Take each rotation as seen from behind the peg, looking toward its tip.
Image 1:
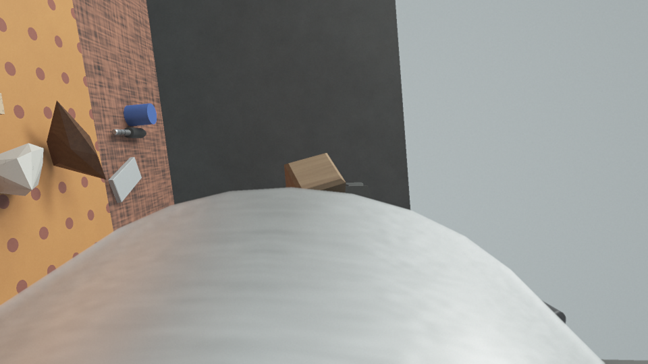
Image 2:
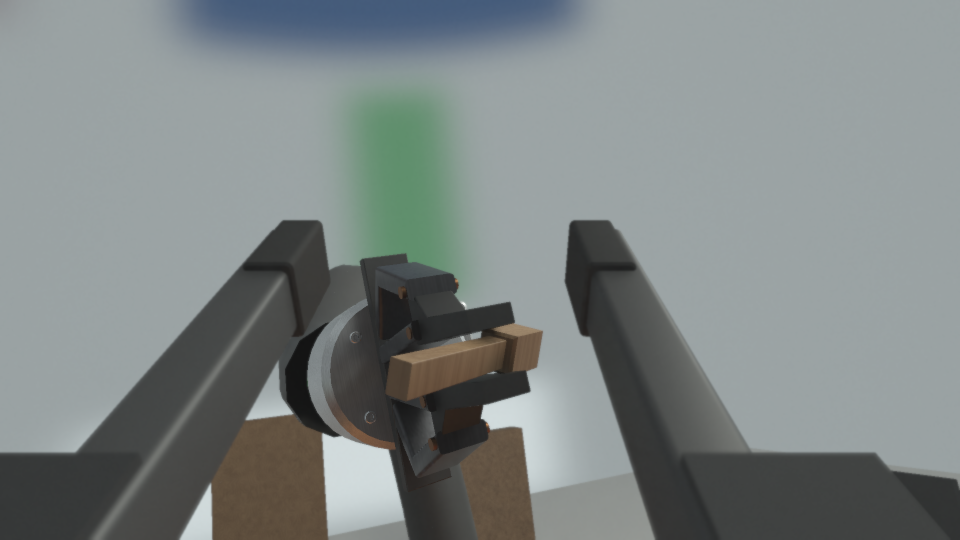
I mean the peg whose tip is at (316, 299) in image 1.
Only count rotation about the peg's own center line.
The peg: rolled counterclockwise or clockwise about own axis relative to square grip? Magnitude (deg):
Counterclockwise, 24°
